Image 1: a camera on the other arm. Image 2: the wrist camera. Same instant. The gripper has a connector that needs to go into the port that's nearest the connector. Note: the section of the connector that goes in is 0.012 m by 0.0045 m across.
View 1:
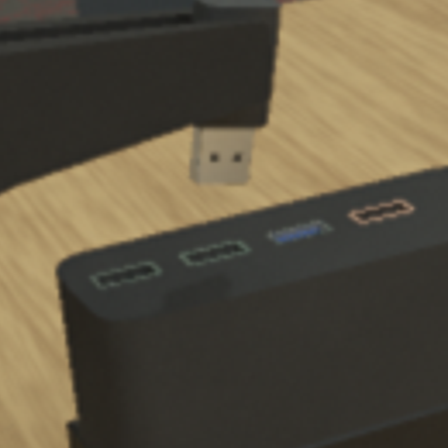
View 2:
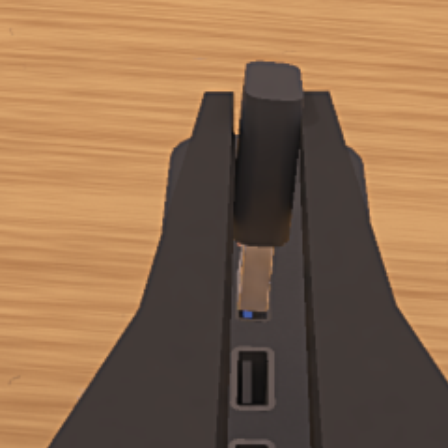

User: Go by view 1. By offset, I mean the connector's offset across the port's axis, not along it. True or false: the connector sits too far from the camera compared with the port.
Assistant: True
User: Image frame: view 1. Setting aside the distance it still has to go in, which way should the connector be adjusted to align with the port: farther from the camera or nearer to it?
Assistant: Nearer
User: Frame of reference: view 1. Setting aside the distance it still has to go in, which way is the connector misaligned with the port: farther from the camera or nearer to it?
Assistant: Farther
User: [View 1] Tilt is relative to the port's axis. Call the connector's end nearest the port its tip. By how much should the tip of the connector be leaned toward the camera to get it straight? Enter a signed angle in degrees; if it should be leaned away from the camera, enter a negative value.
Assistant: -2°
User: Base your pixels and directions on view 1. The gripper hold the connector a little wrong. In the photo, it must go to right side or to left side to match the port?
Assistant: Left side
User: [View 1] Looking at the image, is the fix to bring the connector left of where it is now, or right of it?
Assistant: The fix is to bring it left.
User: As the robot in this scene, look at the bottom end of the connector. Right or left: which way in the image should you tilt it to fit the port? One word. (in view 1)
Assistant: right
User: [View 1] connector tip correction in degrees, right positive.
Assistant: 11
